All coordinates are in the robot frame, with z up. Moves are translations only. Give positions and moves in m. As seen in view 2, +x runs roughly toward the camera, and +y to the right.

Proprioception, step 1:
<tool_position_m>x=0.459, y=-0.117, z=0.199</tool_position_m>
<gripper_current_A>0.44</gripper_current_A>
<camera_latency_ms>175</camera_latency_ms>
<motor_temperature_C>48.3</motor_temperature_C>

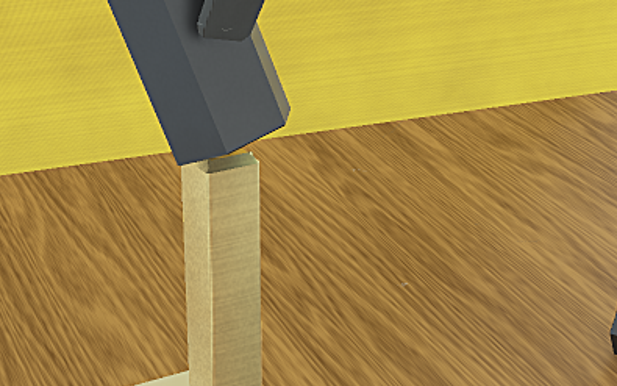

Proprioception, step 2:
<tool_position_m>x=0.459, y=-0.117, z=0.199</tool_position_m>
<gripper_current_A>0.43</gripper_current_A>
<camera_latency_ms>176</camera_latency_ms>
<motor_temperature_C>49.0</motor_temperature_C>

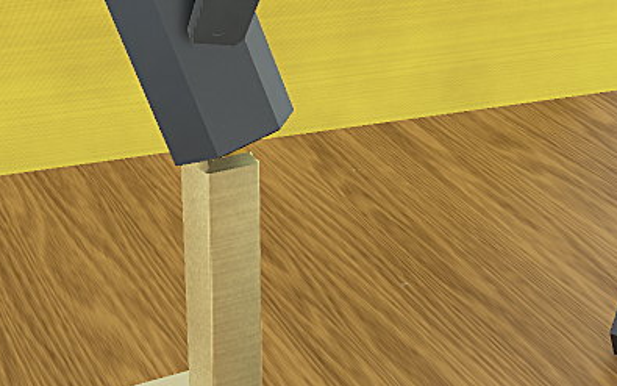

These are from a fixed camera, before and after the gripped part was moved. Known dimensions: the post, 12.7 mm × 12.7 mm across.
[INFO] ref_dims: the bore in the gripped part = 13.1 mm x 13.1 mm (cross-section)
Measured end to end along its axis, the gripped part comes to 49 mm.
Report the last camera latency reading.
176 ms

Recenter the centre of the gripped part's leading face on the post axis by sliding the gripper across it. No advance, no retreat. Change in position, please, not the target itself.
x=-0.007, y=-0.002, z=0.000
